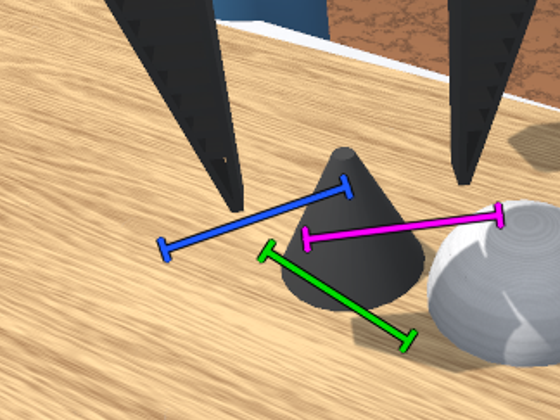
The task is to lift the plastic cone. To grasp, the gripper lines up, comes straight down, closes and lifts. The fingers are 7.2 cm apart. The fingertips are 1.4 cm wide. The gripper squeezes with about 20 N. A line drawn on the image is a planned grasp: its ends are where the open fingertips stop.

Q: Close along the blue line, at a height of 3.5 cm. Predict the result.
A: A finger hits the plastic cone on the way in.
